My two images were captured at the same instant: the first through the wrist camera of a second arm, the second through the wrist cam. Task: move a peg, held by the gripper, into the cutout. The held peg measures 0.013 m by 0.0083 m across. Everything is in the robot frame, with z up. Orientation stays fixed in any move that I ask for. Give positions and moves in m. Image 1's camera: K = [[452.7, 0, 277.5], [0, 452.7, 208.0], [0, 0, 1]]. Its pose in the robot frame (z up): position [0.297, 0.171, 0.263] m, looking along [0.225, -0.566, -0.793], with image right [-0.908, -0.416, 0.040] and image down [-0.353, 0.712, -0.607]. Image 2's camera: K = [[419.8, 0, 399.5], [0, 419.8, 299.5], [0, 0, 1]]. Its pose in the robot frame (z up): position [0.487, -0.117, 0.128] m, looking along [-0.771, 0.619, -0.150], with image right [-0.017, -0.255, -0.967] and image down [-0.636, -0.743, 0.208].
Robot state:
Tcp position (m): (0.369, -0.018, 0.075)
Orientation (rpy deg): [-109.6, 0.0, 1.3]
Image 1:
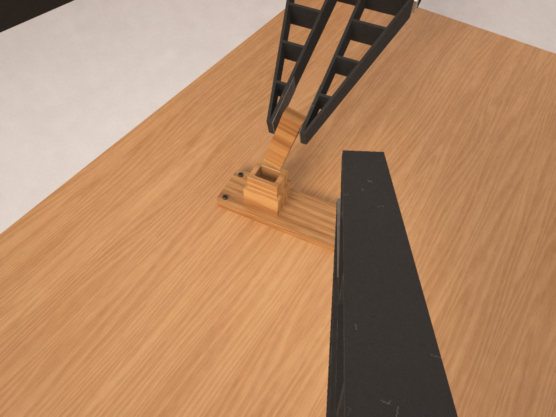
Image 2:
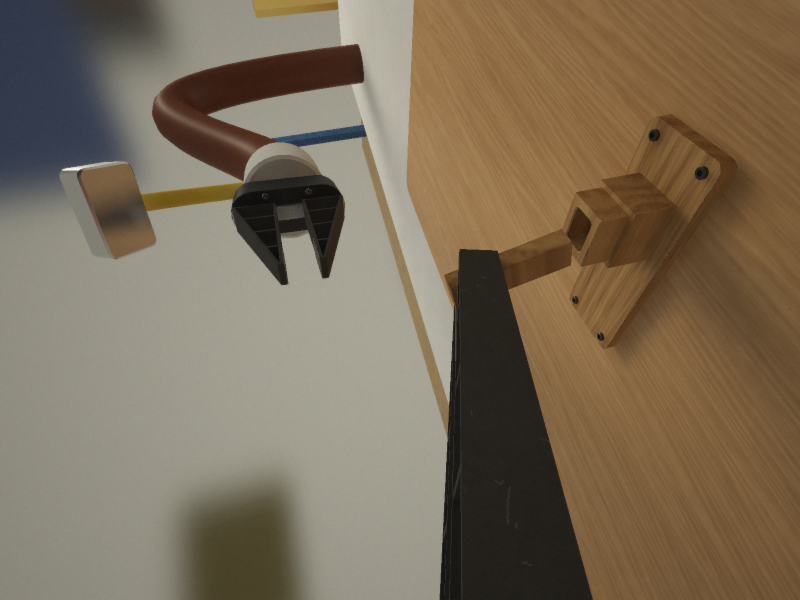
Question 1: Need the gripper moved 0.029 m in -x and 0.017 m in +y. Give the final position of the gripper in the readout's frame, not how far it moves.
(0.340, -0.001, 0.075)
